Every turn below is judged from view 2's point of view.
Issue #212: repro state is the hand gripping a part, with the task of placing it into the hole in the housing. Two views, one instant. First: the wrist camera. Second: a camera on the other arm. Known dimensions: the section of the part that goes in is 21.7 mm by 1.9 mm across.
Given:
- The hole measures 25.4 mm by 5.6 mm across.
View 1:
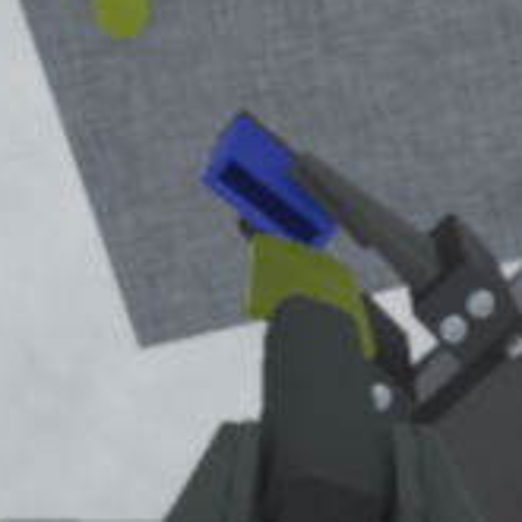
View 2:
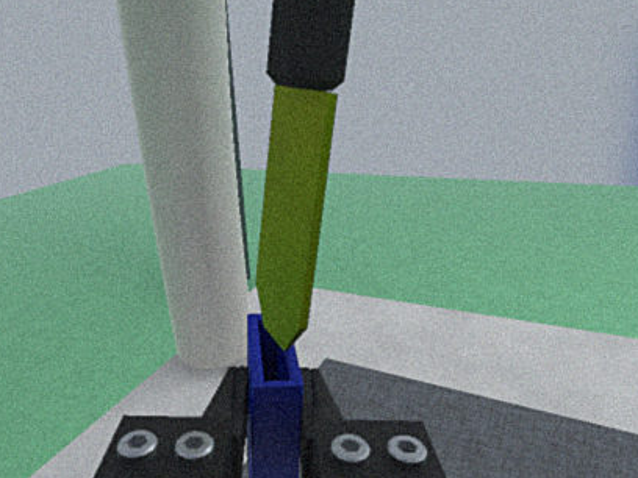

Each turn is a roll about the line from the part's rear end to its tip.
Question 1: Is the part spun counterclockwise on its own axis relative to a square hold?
No
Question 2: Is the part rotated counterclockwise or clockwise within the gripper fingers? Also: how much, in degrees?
Clockwise, 20°
